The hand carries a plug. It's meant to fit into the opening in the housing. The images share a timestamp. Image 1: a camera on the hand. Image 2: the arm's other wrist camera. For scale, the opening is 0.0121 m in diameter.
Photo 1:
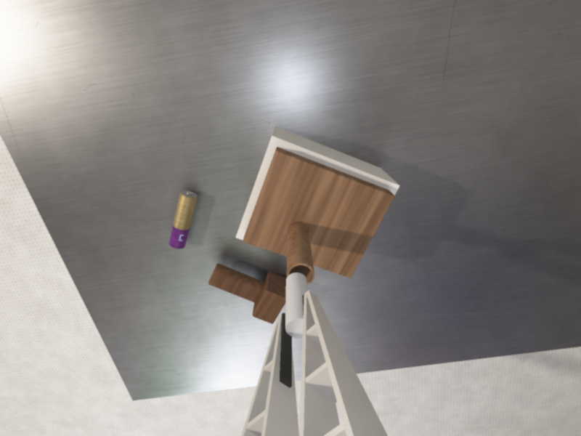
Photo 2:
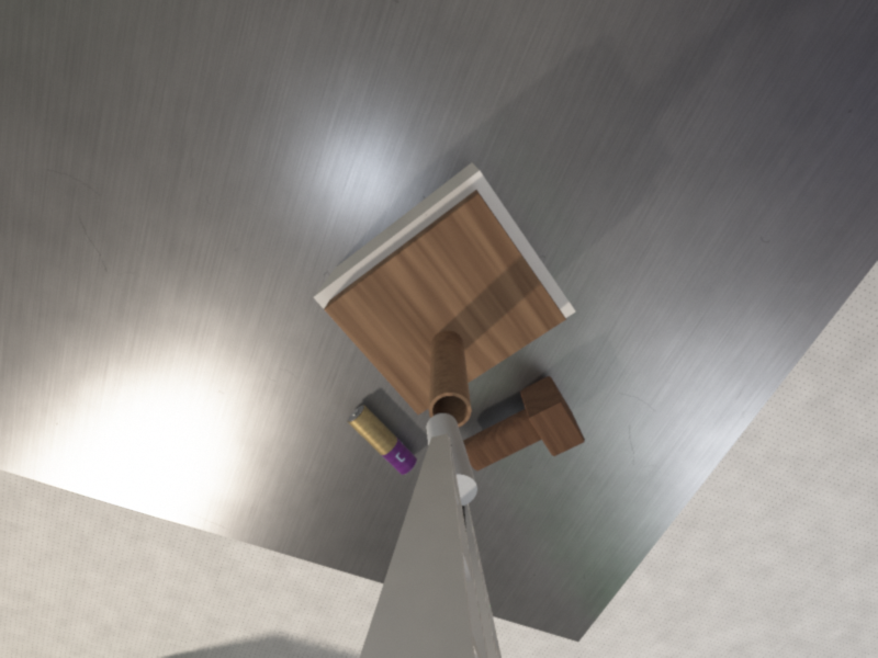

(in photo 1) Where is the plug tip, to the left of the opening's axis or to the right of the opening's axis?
left
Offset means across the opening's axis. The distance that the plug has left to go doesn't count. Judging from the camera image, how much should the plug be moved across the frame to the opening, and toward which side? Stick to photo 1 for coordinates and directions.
2.3 mm toward the right
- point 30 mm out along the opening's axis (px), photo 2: (452, 467)
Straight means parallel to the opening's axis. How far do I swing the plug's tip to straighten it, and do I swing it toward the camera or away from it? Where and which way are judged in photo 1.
7°, away from the camera
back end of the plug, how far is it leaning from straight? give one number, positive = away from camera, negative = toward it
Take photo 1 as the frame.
+7°
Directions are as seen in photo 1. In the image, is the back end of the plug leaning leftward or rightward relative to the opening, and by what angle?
Rightward, 2°
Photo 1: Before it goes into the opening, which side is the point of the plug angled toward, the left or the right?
It's angled toward the left.
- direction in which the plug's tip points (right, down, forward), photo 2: [-0.12, -0.42, 0.90]
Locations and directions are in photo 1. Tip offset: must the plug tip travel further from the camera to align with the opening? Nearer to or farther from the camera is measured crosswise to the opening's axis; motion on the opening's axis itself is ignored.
yes
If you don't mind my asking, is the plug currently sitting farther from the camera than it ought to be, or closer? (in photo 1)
closer
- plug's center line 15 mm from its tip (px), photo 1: (297, 302)
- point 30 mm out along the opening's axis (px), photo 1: (302, 313)
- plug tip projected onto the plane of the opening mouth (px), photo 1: (296, 272)
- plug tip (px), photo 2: (441, 426)
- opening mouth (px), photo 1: (300, 275)
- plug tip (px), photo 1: (296, 280)
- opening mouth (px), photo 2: (450, 410)
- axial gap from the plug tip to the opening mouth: 7.8 mm
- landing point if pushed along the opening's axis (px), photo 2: (441, 413)
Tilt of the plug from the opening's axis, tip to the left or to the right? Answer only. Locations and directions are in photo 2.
left
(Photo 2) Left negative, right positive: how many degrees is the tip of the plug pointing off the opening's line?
-7°
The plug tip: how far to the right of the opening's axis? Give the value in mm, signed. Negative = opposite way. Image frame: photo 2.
-2.9
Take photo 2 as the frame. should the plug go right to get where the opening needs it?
yes
